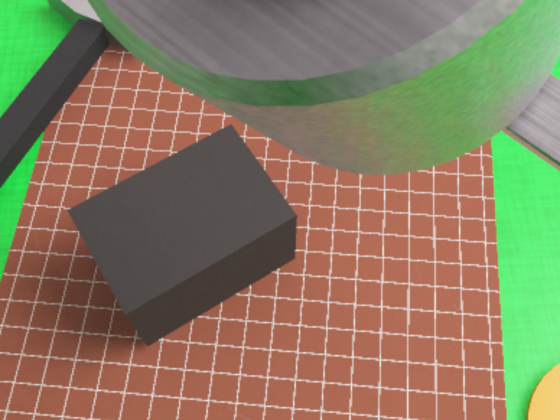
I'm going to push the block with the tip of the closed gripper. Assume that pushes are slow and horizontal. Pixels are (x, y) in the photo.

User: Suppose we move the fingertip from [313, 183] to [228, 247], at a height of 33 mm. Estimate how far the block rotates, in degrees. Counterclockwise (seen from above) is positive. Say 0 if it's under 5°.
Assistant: -21
